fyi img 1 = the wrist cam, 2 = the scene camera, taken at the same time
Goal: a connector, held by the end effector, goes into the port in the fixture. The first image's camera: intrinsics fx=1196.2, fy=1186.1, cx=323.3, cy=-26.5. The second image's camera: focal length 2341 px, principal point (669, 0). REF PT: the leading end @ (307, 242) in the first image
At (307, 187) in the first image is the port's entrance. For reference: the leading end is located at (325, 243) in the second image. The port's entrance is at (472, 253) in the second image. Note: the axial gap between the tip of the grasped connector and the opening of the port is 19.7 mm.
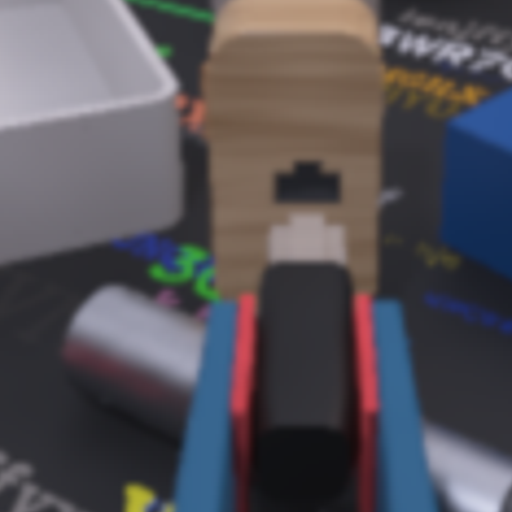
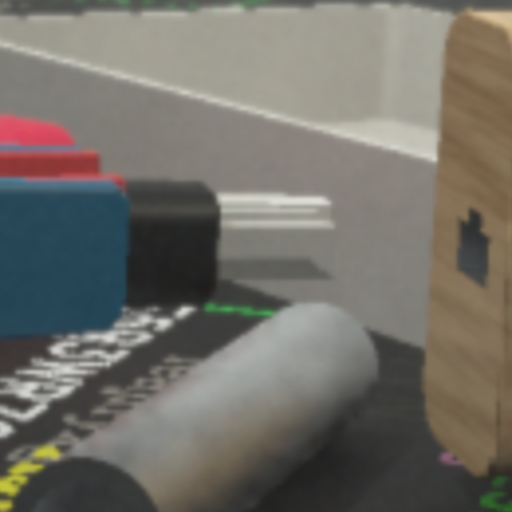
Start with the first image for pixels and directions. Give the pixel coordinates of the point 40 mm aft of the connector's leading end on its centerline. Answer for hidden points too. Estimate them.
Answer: (304, 414)

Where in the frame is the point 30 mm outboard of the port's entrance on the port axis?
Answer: (307, 290)

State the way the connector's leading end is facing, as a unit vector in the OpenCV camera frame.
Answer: [0.00, -0.35, 0.94]

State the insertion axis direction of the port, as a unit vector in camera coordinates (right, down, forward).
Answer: [-0.01, -0.36, 0.93]

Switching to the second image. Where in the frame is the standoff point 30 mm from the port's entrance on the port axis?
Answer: (244, 258)

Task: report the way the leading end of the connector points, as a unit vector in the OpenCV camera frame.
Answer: [0.92, 0.04, 0.40]

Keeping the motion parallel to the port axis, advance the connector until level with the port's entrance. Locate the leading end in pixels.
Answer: (473, 240)

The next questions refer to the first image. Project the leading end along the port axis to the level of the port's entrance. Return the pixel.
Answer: (307, 179)

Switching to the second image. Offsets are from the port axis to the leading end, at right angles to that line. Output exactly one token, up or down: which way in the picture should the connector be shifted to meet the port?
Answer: down

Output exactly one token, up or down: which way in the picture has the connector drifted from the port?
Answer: up

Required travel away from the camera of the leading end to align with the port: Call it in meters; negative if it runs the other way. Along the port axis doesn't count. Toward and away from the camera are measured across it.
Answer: 0.000

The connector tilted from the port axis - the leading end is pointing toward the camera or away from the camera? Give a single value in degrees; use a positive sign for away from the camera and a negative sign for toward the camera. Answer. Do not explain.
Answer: 0

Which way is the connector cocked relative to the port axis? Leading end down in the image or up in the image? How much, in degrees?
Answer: down, 1 degree

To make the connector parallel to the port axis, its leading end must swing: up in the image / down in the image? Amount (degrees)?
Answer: up, 1 degree
